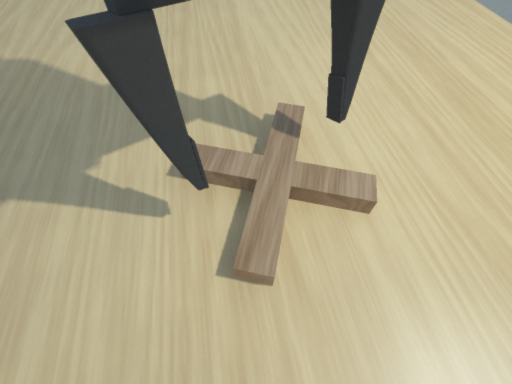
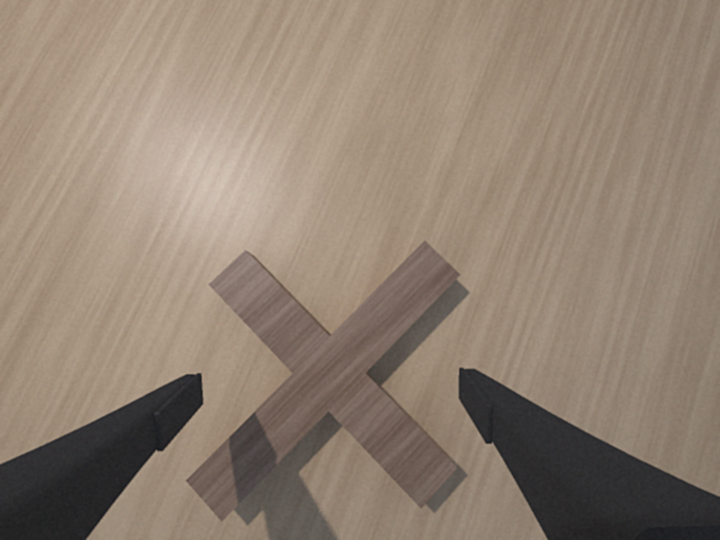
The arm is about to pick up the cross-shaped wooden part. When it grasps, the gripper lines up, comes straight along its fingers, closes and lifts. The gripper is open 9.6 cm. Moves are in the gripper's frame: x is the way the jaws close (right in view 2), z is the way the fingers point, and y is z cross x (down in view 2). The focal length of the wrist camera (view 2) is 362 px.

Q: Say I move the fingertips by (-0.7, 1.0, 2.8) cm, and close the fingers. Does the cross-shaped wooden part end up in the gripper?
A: Yes
